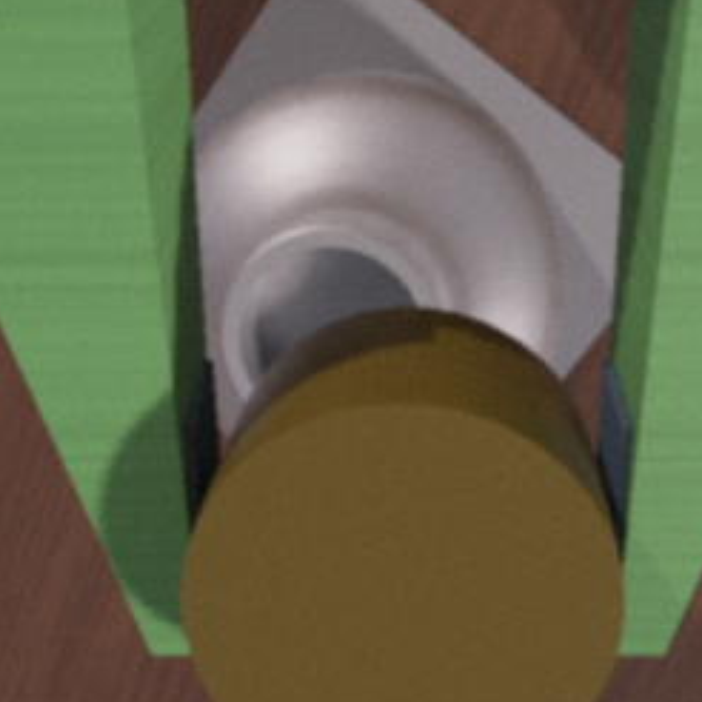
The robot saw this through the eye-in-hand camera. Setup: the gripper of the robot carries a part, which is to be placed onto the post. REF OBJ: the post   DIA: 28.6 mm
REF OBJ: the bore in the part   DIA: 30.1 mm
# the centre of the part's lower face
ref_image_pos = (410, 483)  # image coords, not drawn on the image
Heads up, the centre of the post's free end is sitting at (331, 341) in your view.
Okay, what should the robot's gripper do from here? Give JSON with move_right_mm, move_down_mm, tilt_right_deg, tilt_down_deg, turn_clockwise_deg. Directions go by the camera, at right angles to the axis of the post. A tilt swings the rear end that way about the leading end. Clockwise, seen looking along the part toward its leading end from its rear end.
{"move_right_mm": -12.7, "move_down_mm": -3.7, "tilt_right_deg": -2, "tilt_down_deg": -4, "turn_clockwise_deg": 0}

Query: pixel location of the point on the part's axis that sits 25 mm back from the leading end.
(402, 605)

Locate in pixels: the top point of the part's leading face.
(410, 305)

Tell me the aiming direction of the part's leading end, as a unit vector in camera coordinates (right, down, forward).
[0.03, -0.43, 0.90]

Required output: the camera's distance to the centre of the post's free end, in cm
17.5 cm

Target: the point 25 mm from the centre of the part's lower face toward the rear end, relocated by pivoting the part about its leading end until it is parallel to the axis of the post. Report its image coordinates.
(390, 583)

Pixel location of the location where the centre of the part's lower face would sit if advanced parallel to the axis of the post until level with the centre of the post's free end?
(433, 372)
